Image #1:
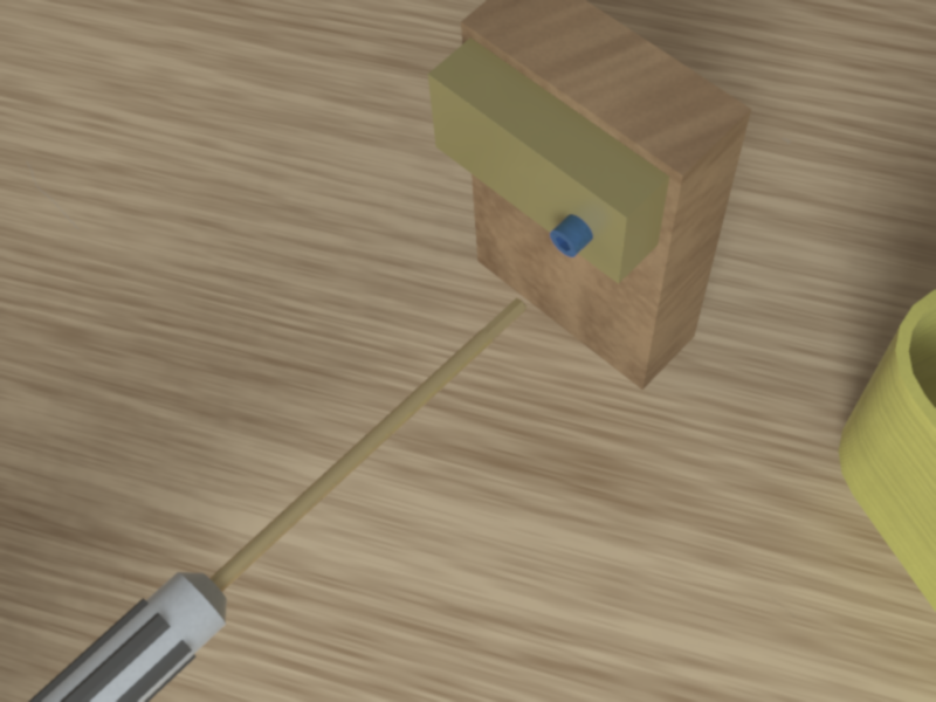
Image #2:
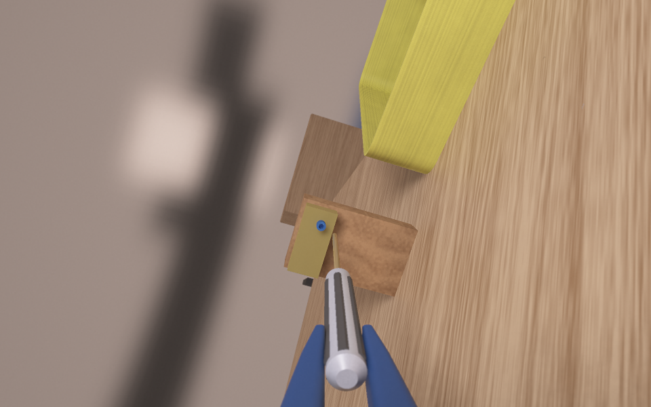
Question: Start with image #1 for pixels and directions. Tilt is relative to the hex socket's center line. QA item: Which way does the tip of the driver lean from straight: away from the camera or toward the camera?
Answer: The tip leans 2° away from the camera.
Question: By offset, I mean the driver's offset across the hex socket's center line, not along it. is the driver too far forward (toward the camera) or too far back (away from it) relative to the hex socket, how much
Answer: too far back, 8.7 mm
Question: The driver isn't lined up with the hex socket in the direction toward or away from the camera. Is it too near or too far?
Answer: Too far
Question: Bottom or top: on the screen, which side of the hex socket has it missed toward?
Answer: bottom
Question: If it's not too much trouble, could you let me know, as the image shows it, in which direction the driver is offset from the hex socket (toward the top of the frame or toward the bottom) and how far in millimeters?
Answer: Toward the bottom of the frame, 2.8 mm
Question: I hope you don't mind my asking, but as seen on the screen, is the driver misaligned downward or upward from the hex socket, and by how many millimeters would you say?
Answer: Downward, 2.8 mm
